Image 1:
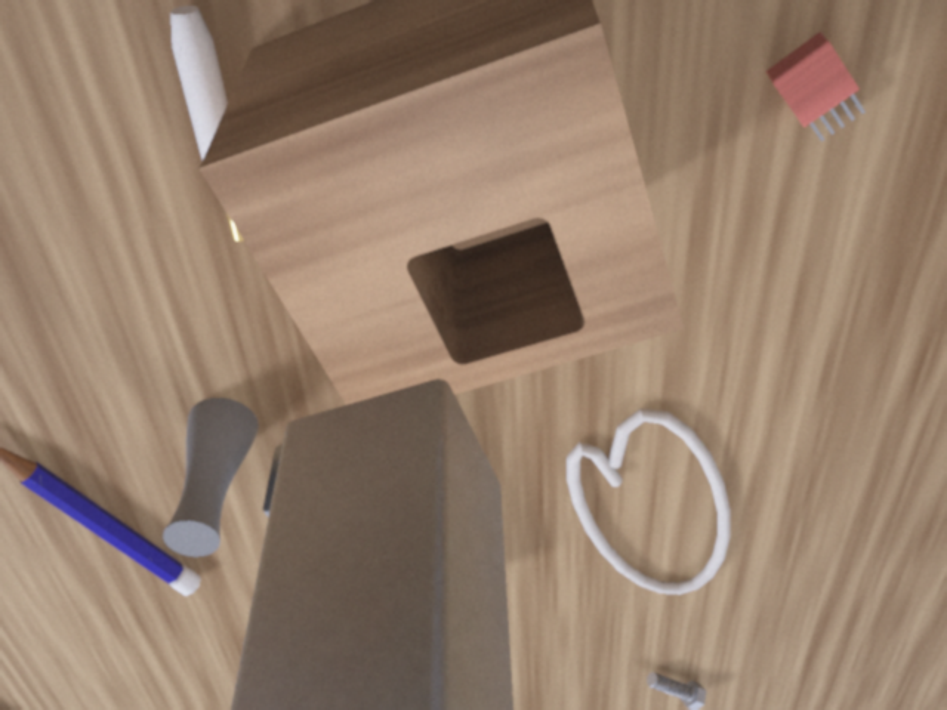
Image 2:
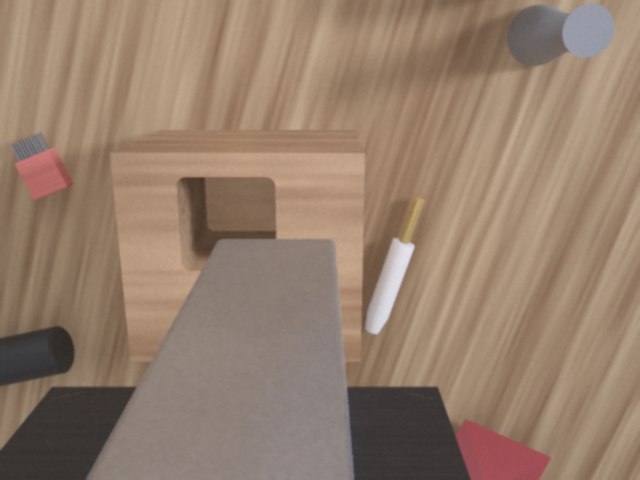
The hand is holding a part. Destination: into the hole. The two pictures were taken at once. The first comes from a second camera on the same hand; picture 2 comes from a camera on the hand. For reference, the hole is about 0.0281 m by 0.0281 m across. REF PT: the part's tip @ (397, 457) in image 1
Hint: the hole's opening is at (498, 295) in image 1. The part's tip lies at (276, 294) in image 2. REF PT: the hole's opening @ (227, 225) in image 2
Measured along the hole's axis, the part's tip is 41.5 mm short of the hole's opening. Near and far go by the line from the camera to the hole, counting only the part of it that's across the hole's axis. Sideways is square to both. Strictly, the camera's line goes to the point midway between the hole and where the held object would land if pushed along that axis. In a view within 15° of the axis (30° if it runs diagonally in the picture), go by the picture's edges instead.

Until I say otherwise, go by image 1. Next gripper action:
Move the part 17.7 mm to the right and 1.3 mm nearer to the camera. Then guide it straight in.

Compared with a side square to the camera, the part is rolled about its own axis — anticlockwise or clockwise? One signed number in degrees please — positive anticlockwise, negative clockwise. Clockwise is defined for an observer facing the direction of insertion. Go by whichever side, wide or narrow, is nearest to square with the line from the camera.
25
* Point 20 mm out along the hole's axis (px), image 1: (502, 362)
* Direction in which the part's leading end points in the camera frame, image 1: [-0.02, -0.64, 0.77]
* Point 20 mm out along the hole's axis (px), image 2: (216, 245)
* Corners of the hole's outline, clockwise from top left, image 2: (175, 177), (275, 177), (277, 270), (182, 270)
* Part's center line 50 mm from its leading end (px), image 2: (254, 419)
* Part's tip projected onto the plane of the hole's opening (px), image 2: (286, 241)
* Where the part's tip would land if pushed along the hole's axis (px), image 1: (406, 301)
